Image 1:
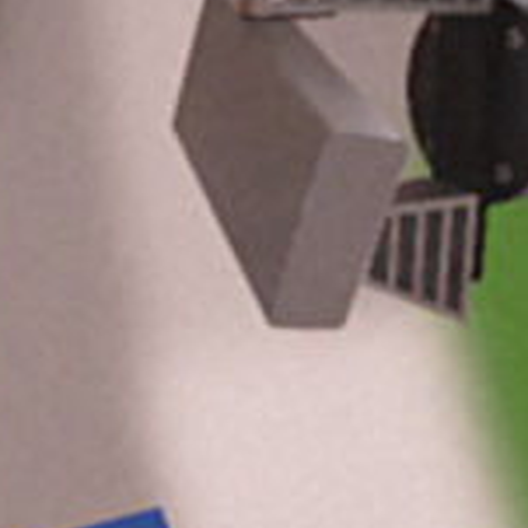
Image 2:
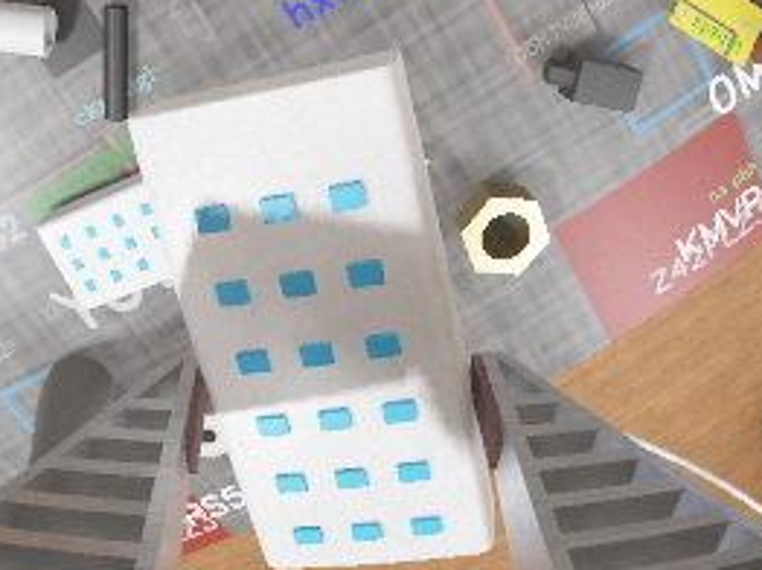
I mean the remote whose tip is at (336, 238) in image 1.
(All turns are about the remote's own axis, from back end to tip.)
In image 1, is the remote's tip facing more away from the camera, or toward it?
Toward

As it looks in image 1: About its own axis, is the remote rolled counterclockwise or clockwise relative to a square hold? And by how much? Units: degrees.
11 degrees clockwise

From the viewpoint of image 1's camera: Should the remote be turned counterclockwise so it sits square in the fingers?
Yes
